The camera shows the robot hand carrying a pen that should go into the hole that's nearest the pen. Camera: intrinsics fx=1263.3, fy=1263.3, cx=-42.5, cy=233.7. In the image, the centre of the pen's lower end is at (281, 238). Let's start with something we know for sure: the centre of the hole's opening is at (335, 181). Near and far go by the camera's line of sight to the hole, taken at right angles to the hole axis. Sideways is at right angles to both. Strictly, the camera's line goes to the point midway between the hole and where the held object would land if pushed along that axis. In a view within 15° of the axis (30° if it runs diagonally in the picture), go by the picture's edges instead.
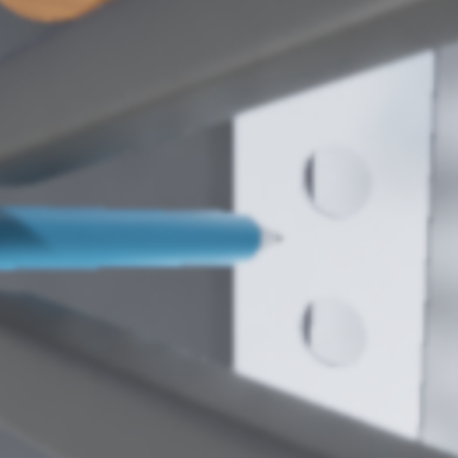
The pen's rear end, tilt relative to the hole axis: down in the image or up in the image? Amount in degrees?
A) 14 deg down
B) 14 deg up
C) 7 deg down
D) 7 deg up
B
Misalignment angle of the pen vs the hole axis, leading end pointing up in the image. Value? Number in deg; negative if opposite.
-14
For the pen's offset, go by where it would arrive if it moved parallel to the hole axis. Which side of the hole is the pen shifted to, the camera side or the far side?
The far side, 3 mm.
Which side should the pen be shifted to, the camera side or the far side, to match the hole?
The camera side, 3 mm.
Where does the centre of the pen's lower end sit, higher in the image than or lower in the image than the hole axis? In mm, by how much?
5 mm lower
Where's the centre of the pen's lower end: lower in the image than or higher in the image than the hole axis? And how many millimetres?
5 mm lower
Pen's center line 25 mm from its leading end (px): (191, 237)
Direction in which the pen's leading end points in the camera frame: [0.71, 0.00, 0.71]
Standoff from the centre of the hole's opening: 19 mm
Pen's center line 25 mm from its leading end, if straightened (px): (200, 278)
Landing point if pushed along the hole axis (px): (333, 212)
